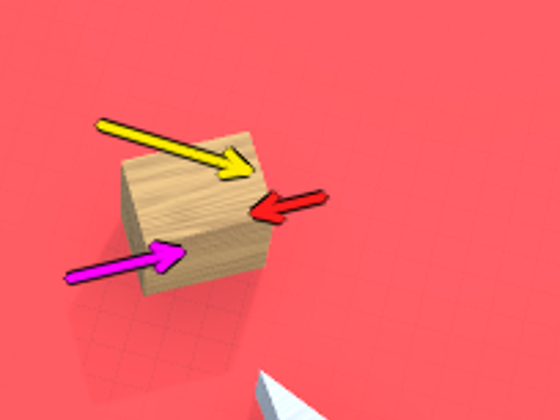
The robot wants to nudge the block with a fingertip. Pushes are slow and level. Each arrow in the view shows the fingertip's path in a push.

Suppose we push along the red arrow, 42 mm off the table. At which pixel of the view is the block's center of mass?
(195, 215)

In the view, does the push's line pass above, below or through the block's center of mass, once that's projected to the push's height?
Below it

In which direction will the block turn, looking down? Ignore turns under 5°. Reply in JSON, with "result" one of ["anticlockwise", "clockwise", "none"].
{"result": "clockwise"}
